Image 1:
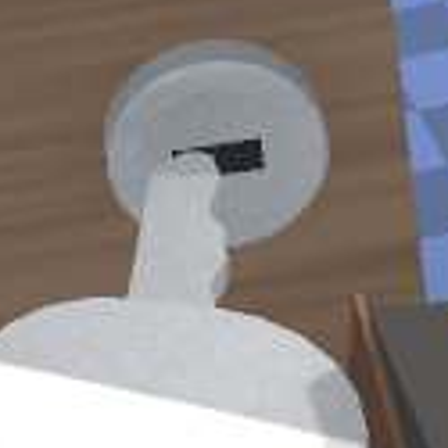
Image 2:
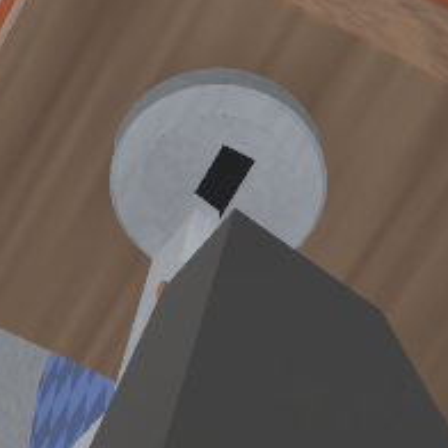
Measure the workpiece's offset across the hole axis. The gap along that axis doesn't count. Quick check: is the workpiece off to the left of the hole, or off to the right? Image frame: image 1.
It's off to the left.
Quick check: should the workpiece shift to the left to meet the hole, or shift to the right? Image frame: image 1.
It should shift to the right.
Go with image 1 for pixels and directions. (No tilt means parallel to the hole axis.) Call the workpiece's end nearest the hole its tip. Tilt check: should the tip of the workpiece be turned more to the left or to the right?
left
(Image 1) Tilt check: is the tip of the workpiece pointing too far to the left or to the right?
right
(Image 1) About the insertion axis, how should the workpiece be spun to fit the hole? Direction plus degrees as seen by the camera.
CCW 10°
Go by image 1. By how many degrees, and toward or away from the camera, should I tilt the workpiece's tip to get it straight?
6 degrees, toward the camera.
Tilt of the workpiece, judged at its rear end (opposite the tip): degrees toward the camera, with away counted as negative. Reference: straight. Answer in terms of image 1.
6°
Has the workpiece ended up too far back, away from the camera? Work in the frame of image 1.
No
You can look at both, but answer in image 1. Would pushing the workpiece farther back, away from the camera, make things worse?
No
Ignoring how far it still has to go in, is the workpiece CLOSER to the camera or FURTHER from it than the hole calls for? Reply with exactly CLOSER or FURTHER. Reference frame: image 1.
CLOSER
